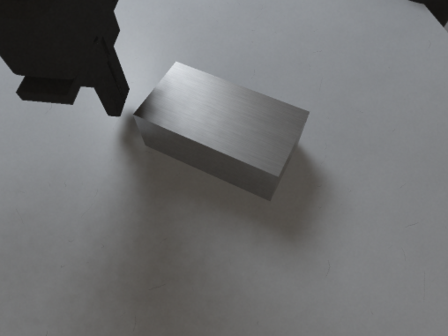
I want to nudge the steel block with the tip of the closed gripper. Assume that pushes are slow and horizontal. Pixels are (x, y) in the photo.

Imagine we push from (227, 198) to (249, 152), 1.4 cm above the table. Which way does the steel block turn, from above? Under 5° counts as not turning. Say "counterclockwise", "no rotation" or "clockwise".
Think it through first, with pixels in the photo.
In the photo, it goes mostly up.
The center of mass is at (222, 129).
The push's line passes right of the center of mass.
Pushing up, right of the center of mass, turns it counterclockwise.
Answer: counterclockwise
